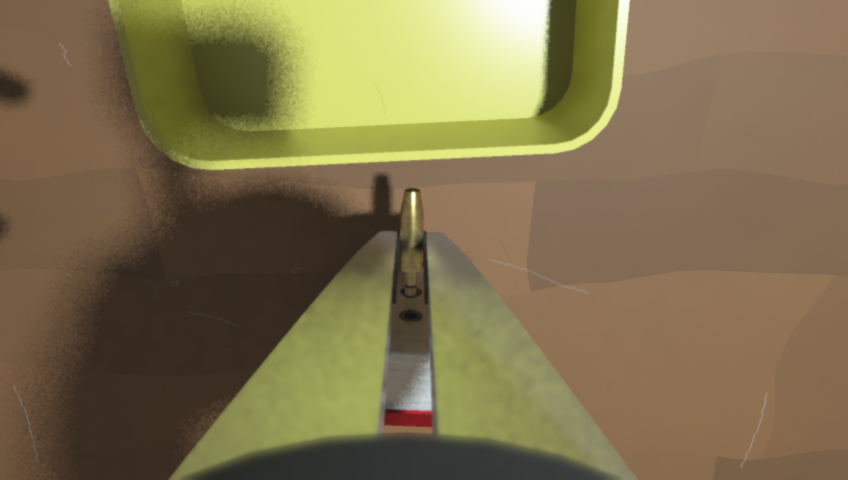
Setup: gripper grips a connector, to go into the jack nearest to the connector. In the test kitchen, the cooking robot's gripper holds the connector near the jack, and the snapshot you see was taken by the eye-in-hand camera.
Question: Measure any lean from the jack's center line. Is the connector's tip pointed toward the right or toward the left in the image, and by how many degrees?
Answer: Toward the right, 2°
